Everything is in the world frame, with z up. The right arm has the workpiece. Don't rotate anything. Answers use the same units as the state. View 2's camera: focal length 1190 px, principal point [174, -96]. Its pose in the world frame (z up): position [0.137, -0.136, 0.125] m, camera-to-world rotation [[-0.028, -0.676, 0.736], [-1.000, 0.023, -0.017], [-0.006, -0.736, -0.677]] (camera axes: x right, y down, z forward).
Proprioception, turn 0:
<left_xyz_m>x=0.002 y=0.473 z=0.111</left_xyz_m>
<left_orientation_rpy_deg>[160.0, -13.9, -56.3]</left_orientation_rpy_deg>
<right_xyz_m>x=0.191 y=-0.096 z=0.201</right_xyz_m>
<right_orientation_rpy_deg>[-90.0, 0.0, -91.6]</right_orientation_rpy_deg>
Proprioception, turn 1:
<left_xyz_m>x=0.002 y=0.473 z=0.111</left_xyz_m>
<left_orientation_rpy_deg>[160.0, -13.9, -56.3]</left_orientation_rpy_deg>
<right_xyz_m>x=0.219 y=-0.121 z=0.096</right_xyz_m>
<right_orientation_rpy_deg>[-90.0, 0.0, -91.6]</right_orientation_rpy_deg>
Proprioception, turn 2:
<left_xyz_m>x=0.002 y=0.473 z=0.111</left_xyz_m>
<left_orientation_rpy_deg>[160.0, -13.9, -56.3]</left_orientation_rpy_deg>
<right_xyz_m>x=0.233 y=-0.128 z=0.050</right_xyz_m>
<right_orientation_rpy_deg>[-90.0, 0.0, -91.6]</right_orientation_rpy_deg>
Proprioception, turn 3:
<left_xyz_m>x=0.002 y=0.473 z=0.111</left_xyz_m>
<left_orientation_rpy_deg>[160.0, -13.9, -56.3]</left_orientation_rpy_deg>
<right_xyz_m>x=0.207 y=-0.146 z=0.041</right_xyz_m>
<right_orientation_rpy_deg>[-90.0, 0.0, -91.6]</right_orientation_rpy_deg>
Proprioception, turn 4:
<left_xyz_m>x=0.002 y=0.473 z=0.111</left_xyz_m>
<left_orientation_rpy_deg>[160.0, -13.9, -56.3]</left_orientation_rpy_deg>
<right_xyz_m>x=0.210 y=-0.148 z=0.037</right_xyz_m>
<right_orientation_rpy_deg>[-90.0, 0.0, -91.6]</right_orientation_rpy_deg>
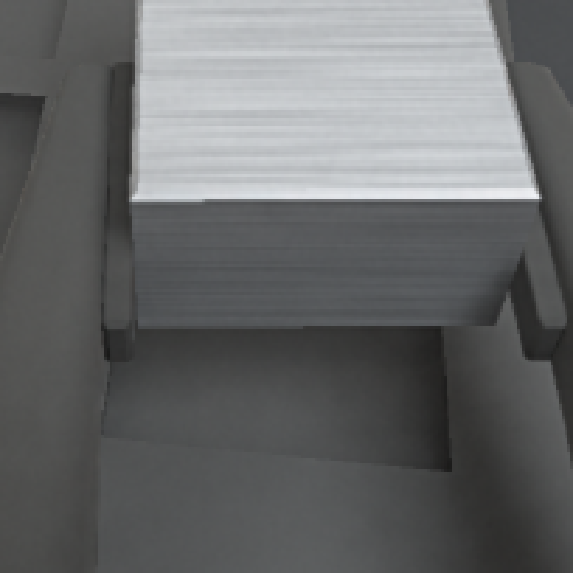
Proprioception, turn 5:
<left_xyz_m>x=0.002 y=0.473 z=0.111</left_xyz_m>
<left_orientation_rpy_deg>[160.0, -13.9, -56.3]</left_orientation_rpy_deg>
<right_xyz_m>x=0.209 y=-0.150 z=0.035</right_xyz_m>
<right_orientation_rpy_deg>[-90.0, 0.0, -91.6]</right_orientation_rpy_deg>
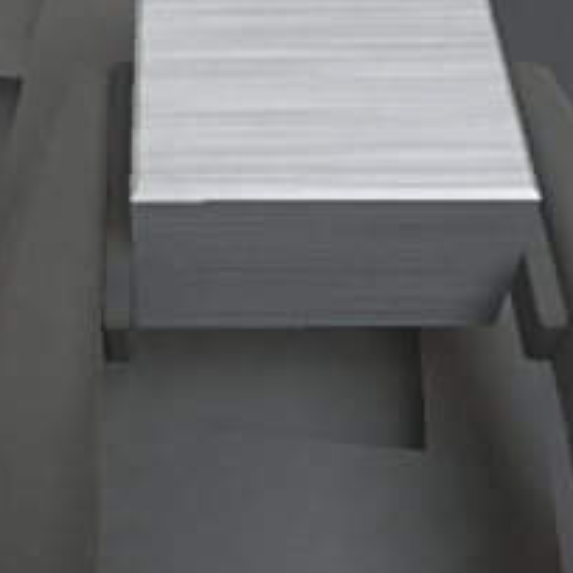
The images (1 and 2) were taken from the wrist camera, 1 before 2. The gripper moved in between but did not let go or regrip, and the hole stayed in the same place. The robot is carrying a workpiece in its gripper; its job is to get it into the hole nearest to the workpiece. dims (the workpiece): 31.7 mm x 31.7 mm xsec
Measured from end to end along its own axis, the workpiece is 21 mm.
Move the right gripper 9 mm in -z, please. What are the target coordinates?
x=0.209 y=-0.150 z=0.026

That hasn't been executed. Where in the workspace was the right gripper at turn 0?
x=0.191 y=-0.096 z=0.201
